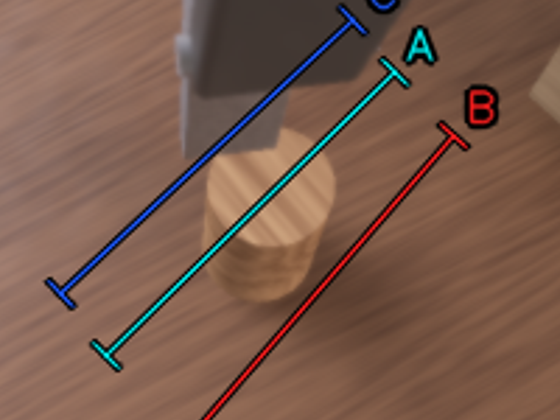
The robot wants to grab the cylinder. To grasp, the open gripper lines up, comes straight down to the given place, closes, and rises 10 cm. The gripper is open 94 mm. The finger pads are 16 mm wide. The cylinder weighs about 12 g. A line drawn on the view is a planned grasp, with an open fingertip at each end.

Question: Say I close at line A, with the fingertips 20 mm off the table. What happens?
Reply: It's held firmly, and lifts cleanly.
